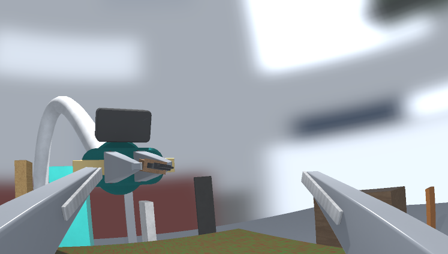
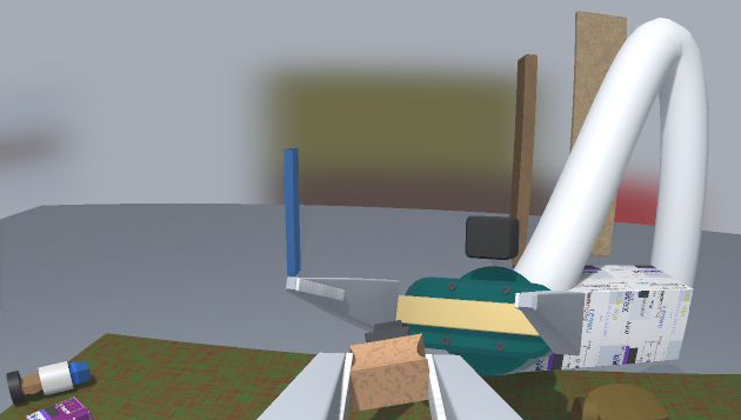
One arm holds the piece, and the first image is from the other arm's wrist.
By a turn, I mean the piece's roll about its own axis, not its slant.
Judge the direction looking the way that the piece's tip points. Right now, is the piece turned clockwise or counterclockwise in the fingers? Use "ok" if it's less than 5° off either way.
Counterclockwise

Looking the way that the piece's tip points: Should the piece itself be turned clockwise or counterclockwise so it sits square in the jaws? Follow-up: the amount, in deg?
Clockwise, 11.2°

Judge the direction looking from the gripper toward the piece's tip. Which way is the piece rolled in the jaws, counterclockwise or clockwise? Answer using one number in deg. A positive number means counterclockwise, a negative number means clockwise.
11.2

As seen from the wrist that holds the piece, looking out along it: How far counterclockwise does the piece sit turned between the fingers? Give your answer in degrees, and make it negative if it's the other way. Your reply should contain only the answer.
11.2
